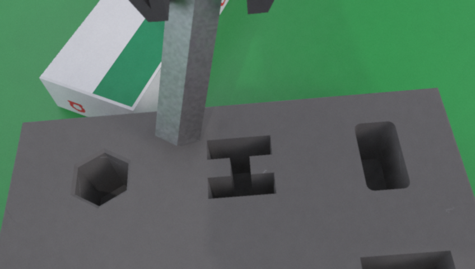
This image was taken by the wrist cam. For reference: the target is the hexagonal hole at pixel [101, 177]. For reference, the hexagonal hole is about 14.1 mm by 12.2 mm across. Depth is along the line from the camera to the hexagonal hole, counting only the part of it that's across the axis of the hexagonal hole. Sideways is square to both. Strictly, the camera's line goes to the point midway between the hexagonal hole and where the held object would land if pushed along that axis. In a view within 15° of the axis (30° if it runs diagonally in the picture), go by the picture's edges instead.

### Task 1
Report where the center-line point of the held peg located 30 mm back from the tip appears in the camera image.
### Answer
[192, 12]
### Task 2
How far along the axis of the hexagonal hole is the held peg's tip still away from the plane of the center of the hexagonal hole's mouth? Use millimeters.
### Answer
2.5 mm
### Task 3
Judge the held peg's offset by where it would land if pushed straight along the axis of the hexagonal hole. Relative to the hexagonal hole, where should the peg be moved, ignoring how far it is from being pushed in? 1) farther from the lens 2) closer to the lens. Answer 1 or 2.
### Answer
2
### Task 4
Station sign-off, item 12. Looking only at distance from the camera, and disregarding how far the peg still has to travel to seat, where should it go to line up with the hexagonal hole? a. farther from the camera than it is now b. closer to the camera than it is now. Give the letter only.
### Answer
b
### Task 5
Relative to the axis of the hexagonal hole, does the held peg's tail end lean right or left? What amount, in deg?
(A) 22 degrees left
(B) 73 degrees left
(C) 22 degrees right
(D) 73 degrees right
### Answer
C
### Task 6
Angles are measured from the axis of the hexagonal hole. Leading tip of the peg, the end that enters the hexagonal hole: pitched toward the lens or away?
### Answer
Toward the lens
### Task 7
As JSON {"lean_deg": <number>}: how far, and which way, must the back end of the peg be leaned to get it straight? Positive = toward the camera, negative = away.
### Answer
{"lean_deg": 14}
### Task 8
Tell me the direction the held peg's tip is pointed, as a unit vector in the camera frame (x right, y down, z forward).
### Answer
[-0.17, 0.79, 0.59]
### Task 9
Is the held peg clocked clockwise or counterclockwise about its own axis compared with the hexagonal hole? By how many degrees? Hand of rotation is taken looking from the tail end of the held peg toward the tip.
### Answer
clockwise, 1 degree
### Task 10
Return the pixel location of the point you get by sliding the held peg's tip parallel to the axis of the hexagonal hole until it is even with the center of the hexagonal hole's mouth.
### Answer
[179, 135]
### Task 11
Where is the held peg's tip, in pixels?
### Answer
[178, 129]
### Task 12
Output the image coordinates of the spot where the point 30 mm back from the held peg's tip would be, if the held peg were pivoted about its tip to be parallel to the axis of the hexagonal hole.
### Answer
[151, 45]
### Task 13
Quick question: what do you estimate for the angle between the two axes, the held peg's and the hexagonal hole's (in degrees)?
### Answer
26 degrees
